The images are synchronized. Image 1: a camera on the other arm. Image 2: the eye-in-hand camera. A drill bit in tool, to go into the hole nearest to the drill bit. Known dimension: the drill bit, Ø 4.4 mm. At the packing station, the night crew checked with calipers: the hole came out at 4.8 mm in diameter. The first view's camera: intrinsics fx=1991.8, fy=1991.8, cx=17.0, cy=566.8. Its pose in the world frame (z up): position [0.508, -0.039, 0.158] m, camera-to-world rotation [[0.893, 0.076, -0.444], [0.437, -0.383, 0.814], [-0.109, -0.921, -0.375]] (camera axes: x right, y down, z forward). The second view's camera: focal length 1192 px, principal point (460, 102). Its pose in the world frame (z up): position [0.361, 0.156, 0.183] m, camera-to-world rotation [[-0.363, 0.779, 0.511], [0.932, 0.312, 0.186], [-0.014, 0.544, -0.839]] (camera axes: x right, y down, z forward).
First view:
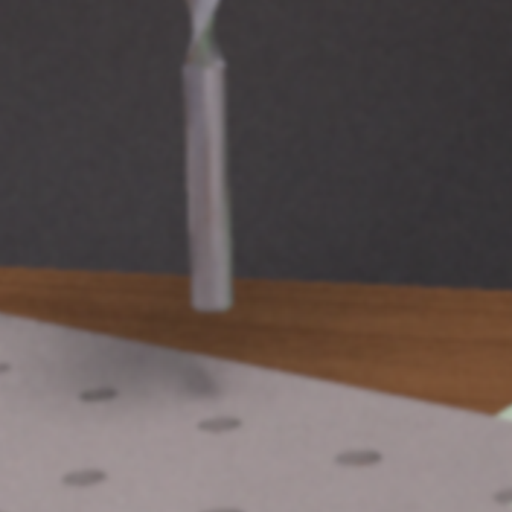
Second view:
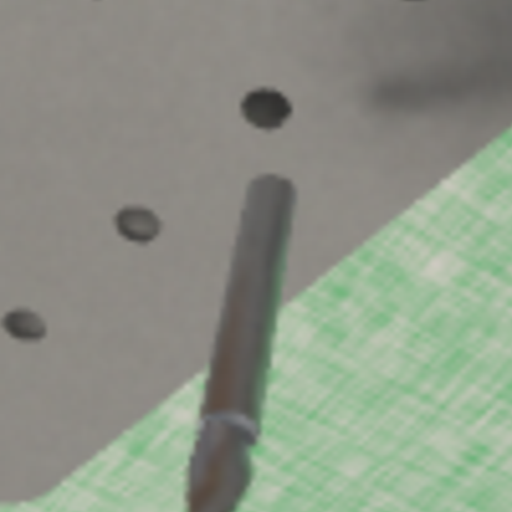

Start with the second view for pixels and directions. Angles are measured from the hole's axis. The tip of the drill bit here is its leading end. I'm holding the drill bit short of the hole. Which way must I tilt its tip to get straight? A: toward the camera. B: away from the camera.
B

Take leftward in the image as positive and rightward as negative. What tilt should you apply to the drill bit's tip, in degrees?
-2°

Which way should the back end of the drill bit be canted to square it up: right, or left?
It should be canted left.
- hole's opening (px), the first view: (219, 424)
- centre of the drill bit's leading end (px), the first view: (212, 308)
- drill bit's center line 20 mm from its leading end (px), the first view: (206, 126)
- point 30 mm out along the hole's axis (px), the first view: (199, 159)
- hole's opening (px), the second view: (266, 109)
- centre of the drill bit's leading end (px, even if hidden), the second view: (272, 191)
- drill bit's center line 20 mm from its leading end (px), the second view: (240, 362)
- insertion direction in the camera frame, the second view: [0.01, -0.54, 0.84]
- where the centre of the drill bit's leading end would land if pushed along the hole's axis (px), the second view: (291, 110)
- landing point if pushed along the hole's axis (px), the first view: (220, 417)

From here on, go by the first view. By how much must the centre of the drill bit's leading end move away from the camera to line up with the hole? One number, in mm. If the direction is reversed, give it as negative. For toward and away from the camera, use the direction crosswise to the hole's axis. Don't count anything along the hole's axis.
-2.4

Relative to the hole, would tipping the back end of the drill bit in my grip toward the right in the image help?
No

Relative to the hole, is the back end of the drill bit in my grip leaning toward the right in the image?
Yes
